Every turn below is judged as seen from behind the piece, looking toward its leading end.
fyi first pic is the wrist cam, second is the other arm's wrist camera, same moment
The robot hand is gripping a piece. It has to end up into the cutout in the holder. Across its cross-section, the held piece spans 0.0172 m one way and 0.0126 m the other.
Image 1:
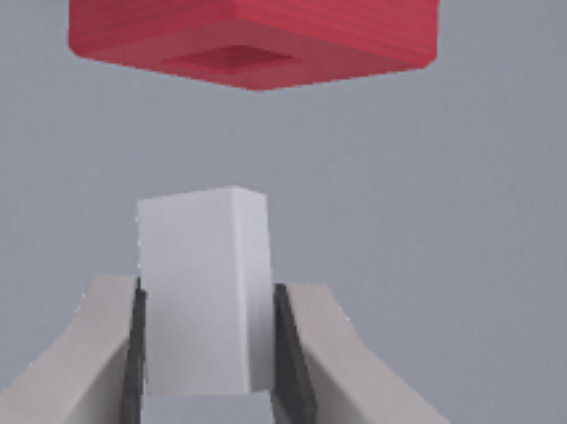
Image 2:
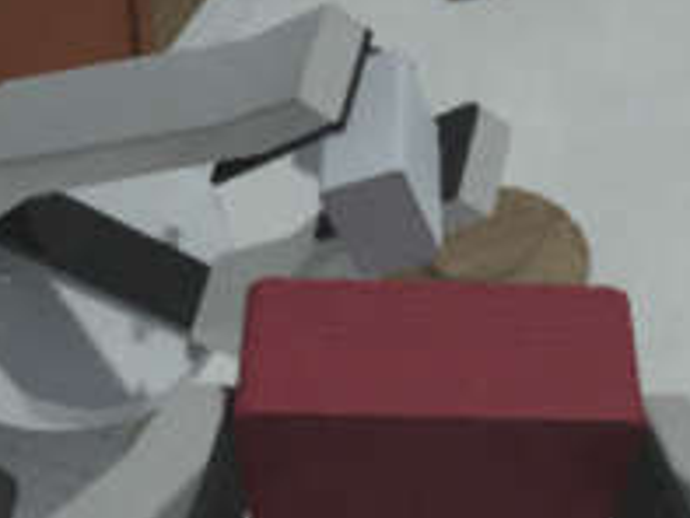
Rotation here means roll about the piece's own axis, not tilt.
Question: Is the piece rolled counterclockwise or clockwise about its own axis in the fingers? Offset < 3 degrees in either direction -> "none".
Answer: counterclockwise
